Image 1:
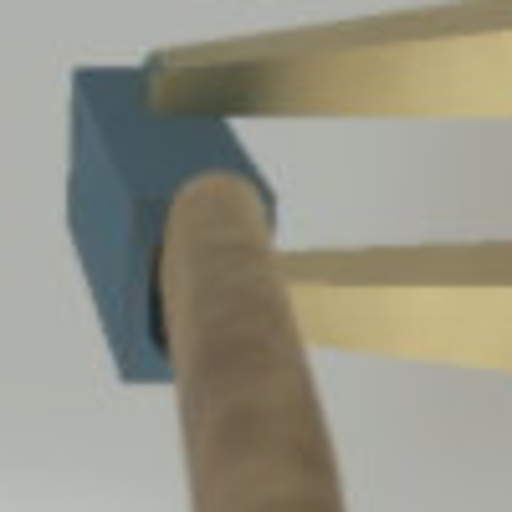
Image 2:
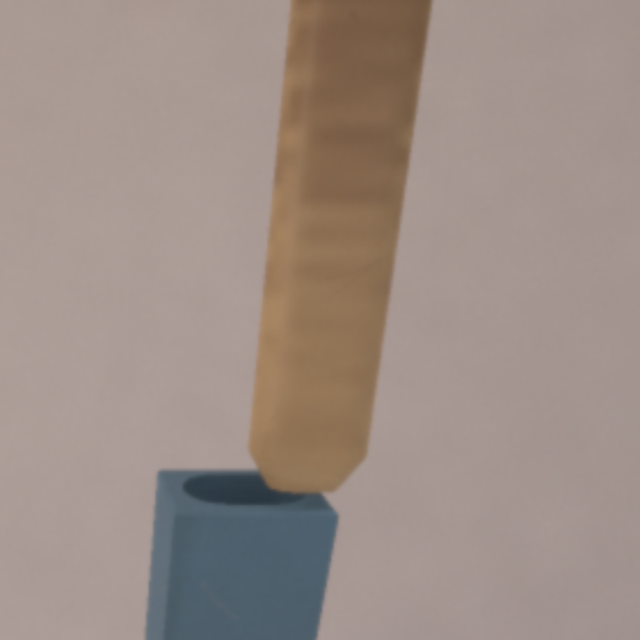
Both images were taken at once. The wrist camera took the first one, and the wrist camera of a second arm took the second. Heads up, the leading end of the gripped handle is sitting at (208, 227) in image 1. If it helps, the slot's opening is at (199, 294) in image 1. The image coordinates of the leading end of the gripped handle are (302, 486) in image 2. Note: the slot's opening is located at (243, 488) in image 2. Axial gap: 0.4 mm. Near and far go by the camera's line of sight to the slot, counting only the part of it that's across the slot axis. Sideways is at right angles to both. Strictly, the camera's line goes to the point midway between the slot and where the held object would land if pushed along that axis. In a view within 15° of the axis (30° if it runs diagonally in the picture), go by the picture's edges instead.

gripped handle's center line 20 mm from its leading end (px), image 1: (226, 314)
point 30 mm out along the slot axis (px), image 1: (272, 445)
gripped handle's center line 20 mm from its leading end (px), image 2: (324, 304)
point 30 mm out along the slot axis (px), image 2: (278, 208)
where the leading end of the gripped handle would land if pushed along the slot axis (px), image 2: (301, 490)
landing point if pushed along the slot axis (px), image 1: (207, 225)
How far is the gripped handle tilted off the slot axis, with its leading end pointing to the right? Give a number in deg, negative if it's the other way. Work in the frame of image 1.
6
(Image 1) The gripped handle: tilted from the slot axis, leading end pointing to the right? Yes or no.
yes
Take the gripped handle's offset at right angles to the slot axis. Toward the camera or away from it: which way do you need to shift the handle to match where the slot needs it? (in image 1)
Away
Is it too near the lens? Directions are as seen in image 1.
Yes
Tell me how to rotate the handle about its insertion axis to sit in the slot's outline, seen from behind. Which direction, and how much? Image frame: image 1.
Counterclockwise, 7 degrees
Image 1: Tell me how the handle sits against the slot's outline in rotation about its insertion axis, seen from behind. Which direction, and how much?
Clockwise, 7 degrees
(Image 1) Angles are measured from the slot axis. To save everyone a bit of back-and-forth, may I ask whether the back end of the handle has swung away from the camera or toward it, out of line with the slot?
Toward
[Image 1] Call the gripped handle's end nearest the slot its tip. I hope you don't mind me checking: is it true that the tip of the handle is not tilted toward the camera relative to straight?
Yes
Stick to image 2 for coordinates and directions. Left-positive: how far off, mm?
-6.4 mm
